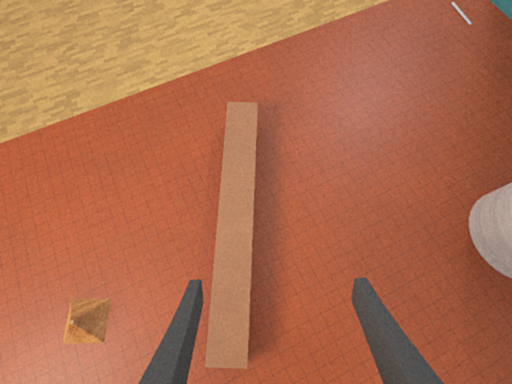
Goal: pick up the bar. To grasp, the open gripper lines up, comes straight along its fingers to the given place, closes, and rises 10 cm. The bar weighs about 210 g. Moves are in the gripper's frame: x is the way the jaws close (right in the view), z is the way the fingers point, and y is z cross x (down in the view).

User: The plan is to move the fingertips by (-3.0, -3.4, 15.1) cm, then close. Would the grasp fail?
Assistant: Yes.

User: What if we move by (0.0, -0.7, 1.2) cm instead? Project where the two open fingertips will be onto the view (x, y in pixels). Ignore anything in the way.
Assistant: (205, 264) and (347, 262)

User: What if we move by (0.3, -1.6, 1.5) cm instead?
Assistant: (209, 247) and (352, 245)
